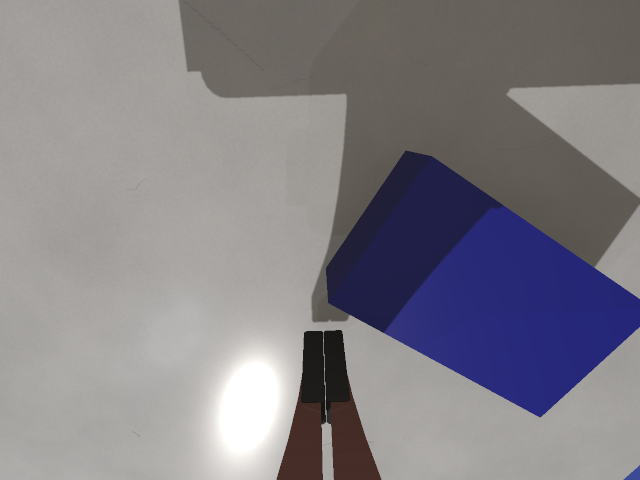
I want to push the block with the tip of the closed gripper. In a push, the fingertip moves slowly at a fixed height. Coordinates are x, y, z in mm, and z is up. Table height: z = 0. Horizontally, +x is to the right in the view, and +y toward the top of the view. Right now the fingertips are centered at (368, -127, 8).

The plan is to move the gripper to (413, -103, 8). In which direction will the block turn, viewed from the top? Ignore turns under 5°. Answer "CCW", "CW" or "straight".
CW

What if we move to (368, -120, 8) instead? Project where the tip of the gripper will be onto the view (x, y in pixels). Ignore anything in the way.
(326, 323)

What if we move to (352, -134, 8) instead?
(280, 356)
